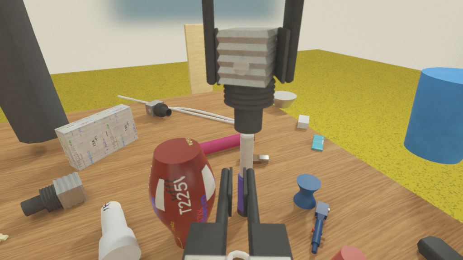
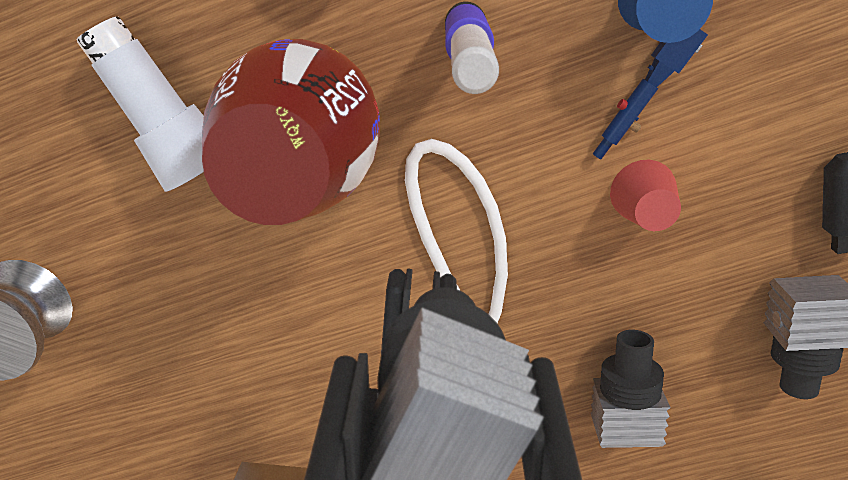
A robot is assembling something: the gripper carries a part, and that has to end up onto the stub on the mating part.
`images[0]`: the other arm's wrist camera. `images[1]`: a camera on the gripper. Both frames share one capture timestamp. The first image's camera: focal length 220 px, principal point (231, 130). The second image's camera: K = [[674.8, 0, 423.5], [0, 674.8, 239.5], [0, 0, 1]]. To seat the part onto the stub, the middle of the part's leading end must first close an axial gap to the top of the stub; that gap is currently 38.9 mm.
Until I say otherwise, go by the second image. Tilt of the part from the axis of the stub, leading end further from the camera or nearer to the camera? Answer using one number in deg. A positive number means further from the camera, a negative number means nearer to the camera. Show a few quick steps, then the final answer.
If it were straight, the part would be seen about 31° from end-on
It's seen about 29° from end-on
Its rear end leans 31 - 29 = 2° nearer to the camera, so its leading end points further from the camera
Answer: 2
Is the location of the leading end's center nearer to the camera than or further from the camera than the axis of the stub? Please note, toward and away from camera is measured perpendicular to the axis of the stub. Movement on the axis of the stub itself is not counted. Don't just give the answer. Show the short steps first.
The second image: leading end at (444, 316), stub at (475, 71)
The first image: leading end at (247, 127), stub at (247, 133)
Let g be the gap along the axis, d the offset away from the second image's camera, and s the offset to the right in the second image
s ≈ -12.9 mm
In the second image it looks 62.0 mm out along the axis: 0.19 g + 0.97 d + 0.16 s = 62.0
In the first image it looks 3.7 mm out along the axis: 0.87 g - 0.49 d + 0.11 s = 3.7
Solving: g = 38.8 mm, d = 58.4 mm
Answer: Further
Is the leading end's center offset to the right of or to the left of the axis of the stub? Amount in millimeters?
12.9 mm left
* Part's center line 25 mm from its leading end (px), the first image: (249, 91)
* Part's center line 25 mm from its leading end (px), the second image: (444, 367)
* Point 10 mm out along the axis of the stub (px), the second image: (477, 78)
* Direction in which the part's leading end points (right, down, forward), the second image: [0.03, -0.39, 0.92]
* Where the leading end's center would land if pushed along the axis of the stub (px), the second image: (444, 254)
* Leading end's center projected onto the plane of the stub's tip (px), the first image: (246, 173)
